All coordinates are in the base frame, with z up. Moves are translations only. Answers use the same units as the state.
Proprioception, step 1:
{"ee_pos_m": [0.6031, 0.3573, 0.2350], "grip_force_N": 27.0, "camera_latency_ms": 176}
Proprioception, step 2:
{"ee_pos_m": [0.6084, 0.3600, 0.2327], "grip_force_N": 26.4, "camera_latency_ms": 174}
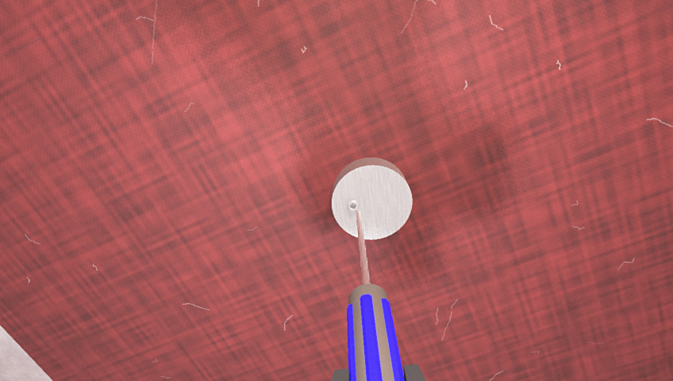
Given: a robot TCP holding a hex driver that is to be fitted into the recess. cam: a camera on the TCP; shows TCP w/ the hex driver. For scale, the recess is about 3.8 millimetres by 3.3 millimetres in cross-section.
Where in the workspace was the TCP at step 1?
[0.6031, 0.3573, 0.2350]

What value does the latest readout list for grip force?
26.4 N

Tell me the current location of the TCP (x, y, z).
[0.6084, 0.3600, 0.2327]
